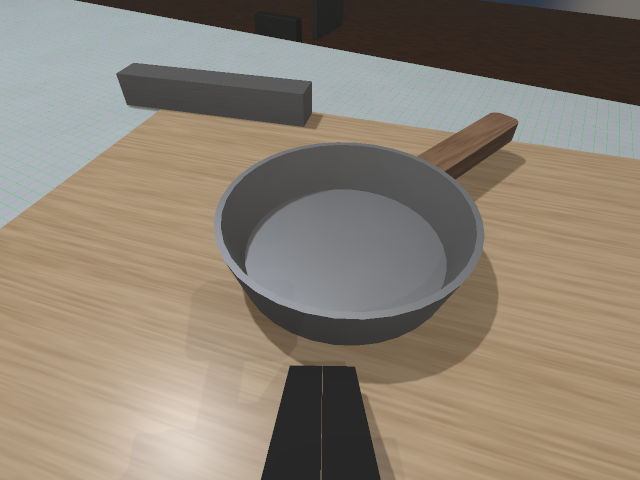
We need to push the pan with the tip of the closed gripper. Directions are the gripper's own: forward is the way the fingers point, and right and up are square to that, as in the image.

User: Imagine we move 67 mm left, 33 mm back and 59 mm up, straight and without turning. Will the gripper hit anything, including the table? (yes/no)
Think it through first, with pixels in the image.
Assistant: Path of the gripper's tip: [322, 387] to [119, 246]
Height above the table: 7 mm to 73 mm
Nothing is in the way.
Answer: no
